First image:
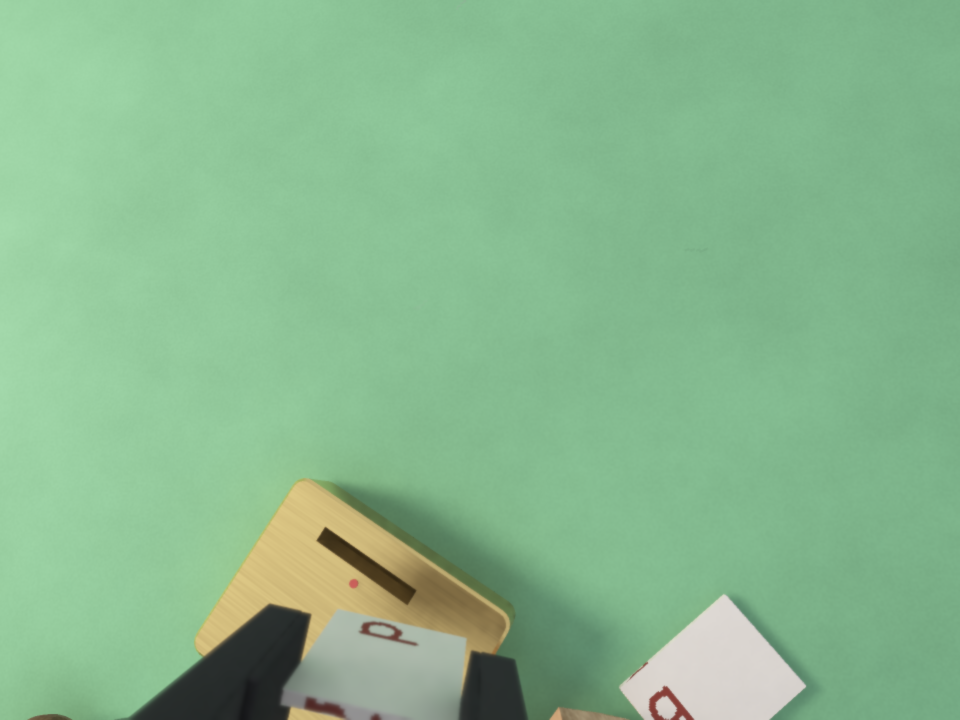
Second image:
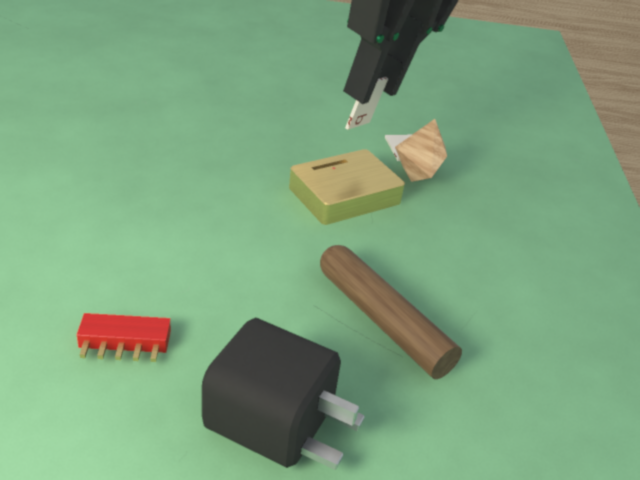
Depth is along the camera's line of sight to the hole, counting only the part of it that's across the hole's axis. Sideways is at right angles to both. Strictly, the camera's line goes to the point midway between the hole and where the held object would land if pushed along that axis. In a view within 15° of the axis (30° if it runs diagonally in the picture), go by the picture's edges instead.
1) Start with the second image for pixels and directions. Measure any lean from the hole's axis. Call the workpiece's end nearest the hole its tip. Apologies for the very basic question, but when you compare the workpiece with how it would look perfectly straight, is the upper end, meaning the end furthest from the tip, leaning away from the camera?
Yes

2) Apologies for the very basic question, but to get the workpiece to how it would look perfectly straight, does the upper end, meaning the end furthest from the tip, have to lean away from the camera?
No

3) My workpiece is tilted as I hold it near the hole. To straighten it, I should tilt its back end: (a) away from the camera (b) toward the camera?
b

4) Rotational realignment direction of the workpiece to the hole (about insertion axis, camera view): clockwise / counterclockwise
clockwise

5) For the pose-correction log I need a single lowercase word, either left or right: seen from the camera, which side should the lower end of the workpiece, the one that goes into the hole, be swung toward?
right

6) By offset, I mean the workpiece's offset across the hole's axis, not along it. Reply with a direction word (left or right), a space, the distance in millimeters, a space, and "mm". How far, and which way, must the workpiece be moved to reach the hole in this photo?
left 14.0 mm

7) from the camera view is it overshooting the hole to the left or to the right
to the right

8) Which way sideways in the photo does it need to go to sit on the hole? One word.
left

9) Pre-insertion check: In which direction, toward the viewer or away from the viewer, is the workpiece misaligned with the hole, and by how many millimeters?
Away from the viewer, 10.3 mm

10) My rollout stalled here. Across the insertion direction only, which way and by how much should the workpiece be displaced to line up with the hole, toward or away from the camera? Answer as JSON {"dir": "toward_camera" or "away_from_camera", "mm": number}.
{"dir": "toward_camera", "mm": 10.3}

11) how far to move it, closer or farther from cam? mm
closer, 10.3 mm
